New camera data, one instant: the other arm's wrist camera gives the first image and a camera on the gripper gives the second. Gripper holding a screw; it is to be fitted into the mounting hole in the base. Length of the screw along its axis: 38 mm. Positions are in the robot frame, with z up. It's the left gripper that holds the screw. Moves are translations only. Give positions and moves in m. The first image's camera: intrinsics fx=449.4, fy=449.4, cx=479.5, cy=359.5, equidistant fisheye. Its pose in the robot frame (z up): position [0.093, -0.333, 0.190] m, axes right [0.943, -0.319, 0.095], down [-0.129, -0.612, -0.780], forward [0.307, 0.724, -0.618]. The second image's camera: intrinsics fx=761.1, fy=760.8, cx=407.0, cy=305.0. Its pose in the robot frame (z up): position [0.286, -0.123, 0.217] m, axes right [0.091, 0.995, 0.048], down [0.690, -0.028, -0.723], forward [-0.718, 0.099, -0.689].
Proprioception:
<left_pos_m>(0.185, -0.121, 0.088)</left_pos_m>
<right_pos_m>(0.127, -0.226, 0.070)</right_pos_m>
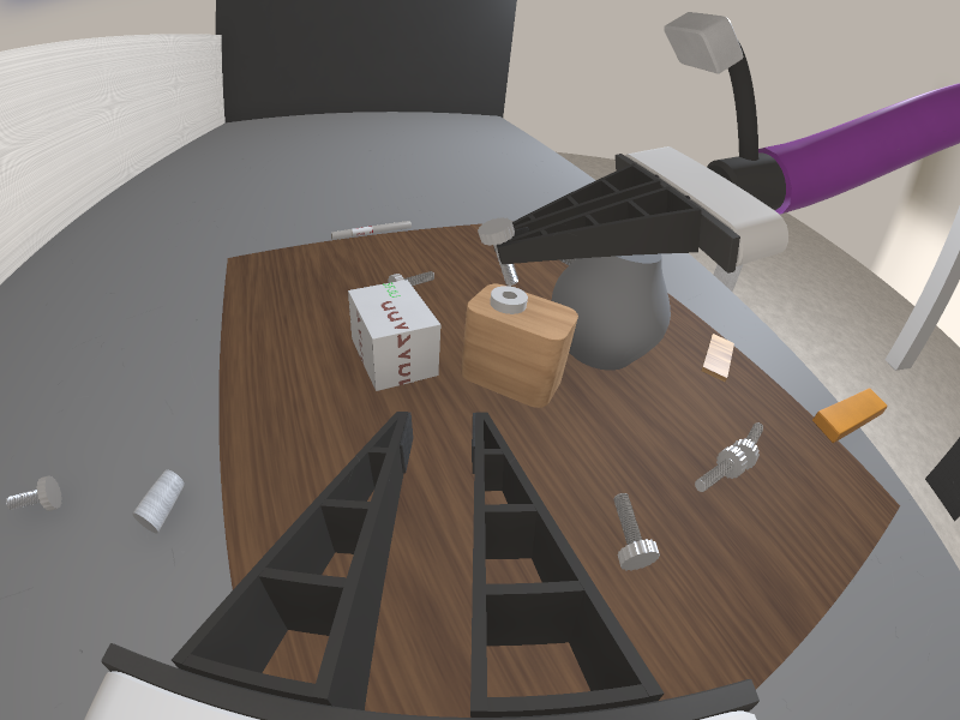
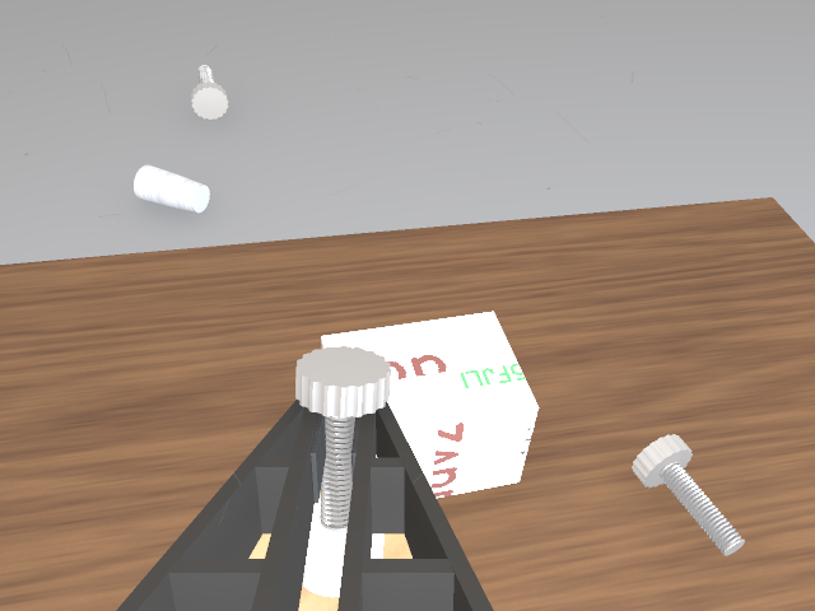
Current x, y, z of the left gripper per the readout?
(0.185, -0.121, 0.088)
